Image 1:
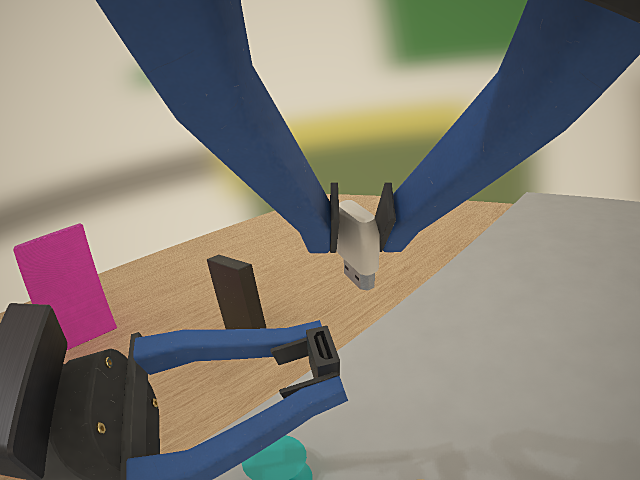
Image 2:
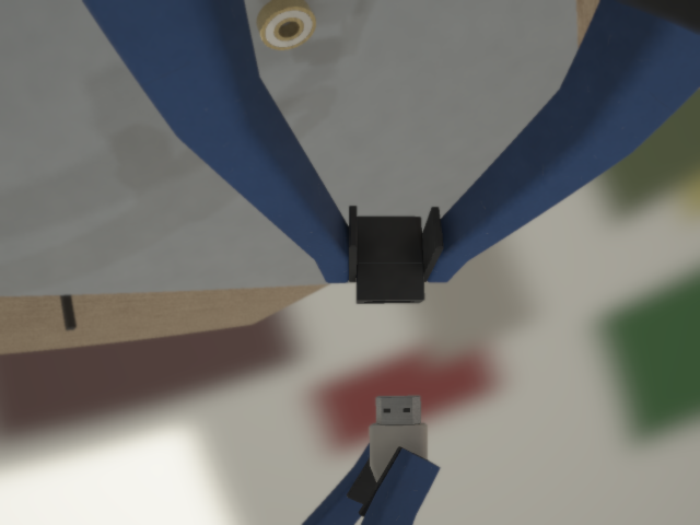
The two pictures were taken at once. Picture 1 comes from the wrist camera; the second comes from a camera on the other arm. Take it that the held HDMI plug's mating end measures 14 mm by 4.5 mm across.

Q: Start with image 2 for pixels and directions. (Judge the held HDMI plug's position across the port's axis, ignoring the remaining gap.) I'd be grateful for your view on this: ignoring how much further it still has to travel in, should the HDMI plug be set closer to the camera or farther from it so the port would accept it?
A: closer
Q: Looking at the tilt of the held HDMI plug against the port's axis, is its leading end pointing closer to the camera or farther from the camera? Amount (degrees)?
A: 3° farther
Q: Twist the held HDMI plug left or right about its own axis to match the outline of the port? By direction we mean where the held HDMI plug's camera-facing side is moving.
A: Right
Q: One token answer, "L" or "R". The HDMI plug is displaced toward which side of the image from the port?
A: R
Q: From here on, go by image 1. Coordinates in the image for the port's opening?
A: (322, 345)
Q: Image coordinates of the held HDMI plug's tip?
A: (357, 279)
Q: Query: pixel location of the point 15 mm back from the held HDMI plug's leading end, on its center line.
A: (356, 245)
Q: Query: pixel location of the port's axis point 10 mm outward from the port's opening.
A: (321, 329)
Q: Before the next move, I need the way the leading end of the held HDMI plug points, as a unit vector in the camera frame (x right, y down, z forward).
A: [0.08, 0.80, 0.60]
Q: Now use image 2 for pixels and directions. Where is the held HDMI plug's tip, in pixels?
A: (397, 396)
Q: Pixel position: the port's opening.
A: (389, 301)
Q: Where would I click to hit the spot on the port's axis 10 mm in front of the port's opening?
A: (390, 337)
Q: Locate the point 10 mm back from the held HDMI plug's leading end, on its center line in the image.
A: (398, 427)
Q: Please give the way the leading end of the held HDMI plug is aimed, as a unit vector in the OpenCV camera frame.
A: [-0.01, -0.97, 0.26]
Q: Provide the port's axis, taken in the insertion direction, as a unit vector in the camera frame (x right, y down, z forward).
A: [0.00, -0.98, 0.22]
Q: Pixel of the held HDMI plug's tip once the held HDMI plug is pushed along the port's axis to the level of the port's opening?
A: (397, 307)
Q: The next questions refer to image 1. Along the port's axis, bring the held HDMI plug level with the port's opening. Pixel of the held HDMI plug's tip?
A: (354, 329)
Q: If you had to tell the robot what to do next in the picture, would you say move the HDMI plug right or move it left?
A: I'd say move it left.
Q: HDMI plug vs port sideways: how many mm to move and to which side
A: 12.7 mm, left
